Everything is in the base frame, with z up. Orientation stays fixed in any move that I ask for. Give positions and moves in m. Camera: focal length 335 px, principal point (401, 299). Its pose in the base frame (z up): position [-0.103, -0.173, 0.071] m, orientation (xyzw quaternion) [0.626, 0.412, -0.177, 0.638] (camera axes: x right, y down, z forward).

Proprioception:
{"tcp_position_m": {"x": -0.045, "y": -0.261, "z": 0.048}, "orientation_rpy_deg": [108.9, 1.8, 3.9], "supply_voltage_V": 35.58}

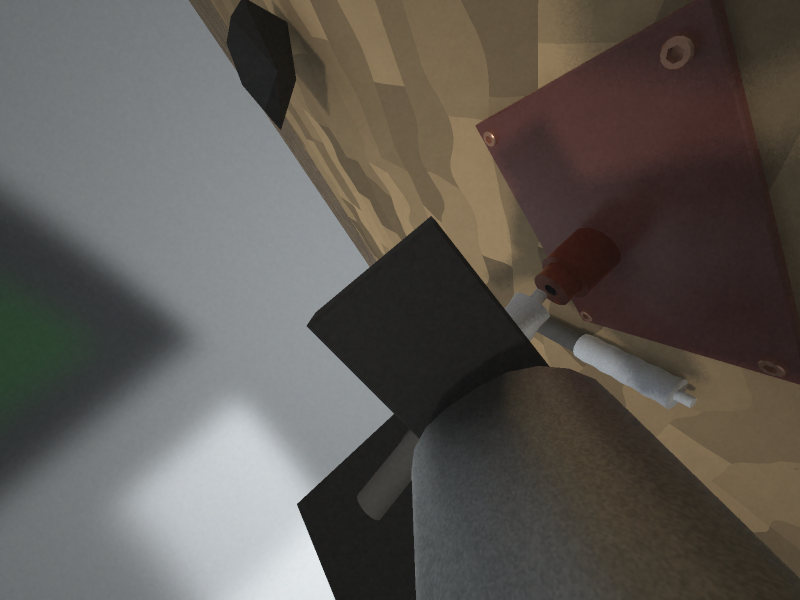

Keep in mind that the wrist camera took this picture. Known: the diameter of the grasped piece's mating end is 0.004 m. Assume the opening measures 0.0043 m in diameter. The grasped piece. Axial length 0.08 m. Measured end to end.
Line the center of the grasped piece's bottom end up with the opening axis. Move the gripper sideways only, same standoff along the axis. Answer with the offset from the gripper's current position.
{"x": 0.001, "y": 0.000, "z": 0.000}

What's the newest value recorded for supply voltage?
35.58 V
